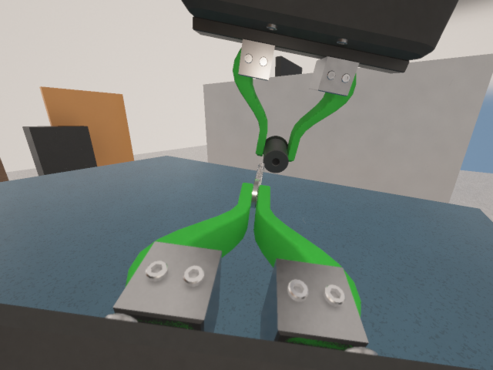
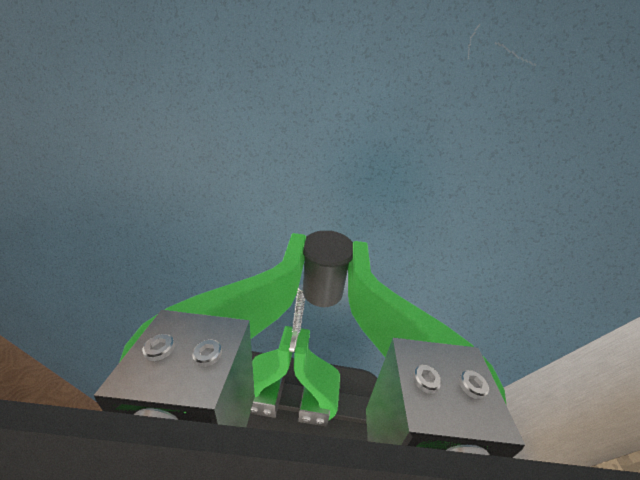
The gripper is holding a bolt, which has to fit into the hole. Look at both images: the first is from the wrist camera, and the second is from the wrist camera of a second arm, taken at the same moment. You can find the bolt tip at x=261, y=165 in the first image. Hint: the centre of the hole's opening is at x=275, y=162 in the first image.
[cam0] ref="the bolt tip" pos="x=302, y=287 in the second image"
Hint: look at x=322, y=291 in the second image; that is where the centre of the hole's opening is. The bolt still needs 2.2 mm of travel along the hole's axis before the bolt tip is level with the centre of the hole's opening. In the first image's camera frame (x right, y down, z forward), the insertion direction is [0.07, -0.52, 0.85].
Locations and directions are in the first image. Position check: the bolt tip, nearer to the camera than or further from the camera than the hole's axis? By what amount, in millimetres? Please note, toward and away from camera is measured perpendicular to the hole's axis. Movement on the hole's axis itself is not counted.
Further, 1.3 mm
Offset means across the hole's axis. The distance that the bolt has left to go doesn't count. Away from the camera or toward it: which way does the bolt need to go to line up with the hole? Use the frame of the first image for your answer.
toward
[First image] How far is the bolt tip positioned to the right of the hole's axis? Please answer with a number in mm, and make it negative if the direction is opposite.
-9.0
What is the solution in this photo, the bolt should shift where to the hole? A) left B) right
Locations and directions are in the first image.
B
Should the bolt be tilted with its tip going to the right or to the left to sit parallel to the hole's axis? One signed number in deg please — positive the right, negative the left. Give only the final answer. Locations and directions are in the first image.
-3
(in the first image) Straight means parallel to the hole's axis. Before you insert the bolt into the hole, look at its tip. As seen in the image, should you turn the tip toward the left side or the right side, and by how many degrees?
The left side, 3 degrees
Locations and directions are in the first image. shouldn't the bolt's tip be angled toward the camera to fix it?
yes
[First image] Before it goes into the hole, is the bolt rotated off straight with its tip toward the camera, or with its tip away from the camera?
It's rotated with its tip away from the camera.
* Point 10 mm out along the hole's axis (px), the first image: x=276, y=169
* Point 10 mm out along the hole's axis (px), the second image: x=320, y=307
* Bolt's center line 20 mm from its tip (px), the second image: x=298, y=317
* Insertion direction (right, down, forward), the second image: [0.11, -0.80, -0.60]
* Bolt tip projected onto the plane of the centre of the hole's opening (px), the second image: x=302, y=283
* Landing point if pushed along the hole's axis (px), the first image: x=261, y=163
